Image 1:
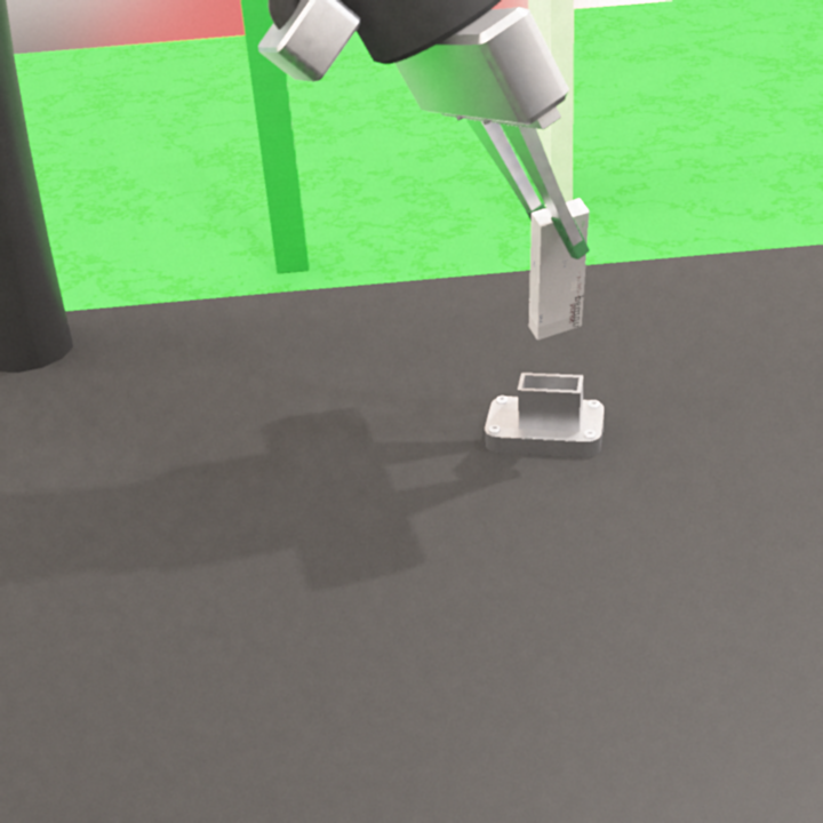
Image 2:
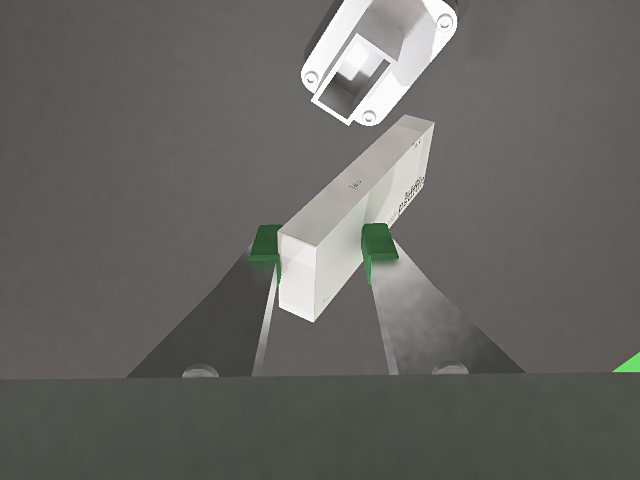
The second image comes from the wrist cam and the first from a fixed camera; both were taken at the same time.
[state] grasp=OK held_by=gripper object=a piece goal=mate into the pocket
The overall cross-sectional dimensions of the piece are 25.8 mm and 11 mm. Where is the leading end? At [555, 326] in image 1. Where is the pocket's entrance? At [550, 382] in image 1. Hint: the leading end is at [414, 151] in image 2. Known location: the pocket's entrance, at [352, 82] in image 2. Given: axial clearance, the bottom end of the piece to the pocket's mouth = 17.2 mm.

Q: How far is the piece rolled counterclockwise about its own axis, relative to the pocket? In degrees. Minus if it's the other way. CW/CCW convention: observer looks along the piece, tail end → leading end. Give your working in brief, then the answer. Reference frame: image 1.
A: Across its leading end, its midline runs from [533, 333] to [576, 319]
Matched to the pocket, that would run from [531, 324] to [579, 328]
So it's rolled about 31° counterclockwise
So: 31
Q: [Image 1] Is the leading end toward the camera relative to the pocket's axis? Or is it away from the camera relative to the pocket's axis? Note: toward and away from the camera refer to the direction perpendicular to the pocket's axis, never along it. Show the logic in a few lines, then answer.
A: Image 1: leading end at [555, 326], pocket at [550, 382]
Image 2: leading end at [414, 151], pocket at [352, 82]
Let g be the gap along the axis, d the offset away from image 1's camera, and s the offset to the right in image 1
s ≈ 2.4 mm
In image 1 it looks 30.1 mm out along the axis: 0.86 g + 0.51 d = 30.1
In image 2 it looks 29.5 mm across the axis (right is positive): 0.99 d - 0.15 s = 29.5
Solving: g = 17.1 mm, d = 30.2 mm
So: away
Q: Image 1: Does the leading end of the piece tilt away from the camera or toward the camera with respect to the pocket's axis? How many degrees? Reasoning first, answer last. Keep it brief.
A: If it were straight, the piece would be seen about 62° from end-on
It's seen about 44° from end-on
Its tail end leans 62 - 44 = 18° toward the camera, so its leading end points away from the camera
So: away, 18 degrees
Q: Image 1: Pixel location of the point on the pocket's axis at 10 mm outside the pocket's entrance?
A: [550, 366]
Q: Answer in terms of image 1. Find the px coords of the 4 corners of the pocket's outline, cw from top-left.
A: [524, 374], [579, 377], [577, 390], [521, 388]
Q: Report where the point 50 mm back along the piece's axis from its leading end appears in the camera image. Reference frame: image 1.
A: [558, 258]
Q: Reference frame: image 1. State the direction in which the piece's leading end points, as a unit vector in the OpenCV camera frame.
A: [0.06, 0.64, 0.77]
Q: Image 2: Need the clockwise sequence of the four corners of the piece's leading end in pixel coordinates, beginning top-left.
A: [405, 114], [435, 121], [423, 186], [395, 177]
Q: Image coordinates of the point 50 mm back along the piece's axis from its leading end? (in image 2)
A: [350, 220]
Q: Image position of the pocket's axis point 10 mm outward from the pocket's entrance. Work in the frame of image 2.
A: [347, 95]
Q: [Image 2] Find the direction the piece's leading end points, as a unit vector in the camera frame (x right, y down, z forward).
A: [0.50, -0.52, 0.69]
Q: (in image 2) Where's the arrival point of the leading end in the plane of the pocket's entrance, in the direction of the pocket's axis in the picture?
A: [418, 126]
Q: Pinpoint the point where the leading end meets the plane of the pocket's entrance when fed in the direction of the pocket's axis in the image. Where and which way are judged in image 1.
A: [555, 354]
